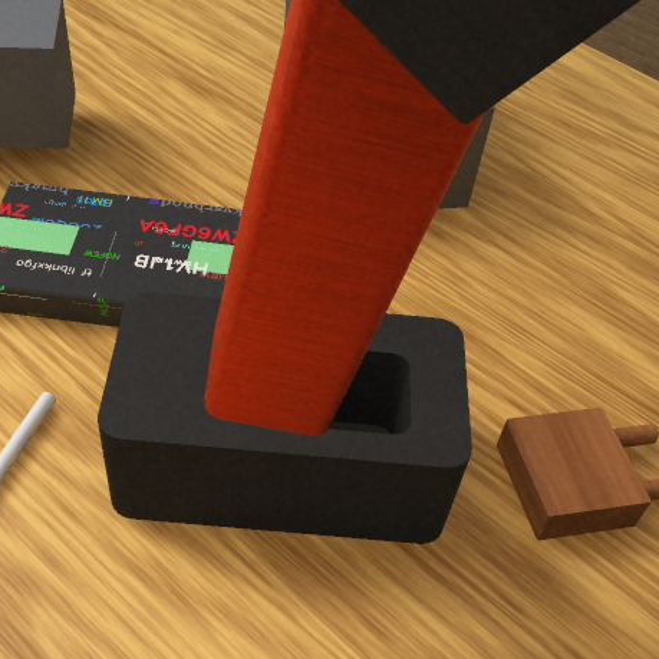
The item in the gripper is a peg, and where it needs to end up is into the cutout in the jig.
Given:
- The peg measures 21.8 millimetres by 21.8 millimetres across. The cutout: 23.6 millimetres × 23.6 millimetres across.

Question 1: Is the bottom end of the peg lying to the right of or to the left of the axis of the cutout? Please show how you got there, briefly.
Leading end at (271, 374), cutout at (355, 389)
Gap along the axis ≈ 27.6 mm
Pushed straight in, it lands at (264, 471)
Its miss has a component of 79.1 px to the left
Scale that way ≈ 4.84 px/mm
Offset = 79.1 / 4.84 = 16.3 mm
Answer: Left
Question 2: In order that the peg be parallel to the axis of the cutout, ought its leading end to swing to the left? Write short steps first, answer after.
Leading end at (271, 374)
50 mm back along its center line: (352, 144)
If it were straight, that would be at (291, 99)
The difference has a component of 67.1 px to the right
At about 7.98 px/mm, that's 67.1 / 7.98 = 8.4 mm
Its rear end leans asin(8.4 / 50) = 10° that way, so its leading end points to the left
Answer: No
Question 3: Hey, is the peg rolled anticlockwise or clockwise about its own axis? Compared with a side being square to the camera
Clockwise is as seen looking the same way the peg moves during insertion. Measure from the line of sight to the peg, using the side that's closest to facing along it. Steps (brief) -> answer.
Across its leading end, its midline runs from (209, 362) to (332, 386)
Square to the camera, that would run from (212, 353) to (330, 396)
So it's rolled about 11° anticlockwise
Answer: Anticlockwise
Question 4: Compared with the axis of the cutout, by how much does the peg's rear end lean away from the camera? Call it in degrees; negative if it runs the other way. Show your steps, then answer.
If it were straight, the peg would be seen about 44° from end-on
It's seen about 37° from end-on
Its rear end leans 44 - 37 = 7° nearer to the camera, so its leading end points further from the camera
Answer: -7
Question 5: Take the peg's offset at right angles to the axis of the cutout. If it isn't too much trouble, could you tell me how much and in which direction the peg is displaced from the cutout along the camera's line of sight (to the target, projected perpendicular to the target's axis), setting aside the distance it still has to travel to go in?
25.3 mm toward the camera
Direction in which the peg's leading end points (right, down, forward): [-0.21, 0.43, 0.88]
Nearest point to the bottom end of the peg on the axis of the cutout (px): (374, 289)
